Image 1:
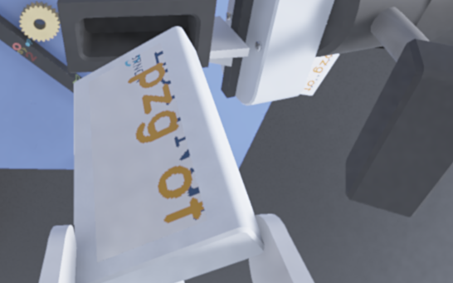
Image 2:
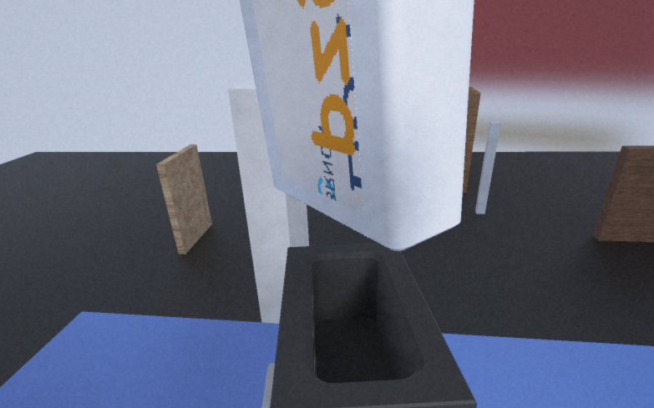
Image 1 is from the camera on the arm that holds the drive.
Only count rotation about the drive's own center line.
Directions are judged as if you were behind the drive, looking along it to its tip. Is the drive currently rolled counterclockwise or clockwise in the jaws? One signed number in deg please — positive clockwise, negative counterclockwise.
-30
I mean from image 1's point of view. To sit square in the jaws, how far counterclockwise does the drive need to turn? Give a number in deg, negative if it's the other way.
-30
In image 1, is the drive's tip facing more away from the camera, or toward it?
away
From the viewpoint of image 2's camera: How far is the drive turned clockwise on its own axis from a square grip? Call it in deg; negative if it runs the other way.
-30
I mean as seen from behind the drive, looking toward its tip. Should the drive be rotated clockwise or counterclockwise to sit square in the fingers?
clockwise
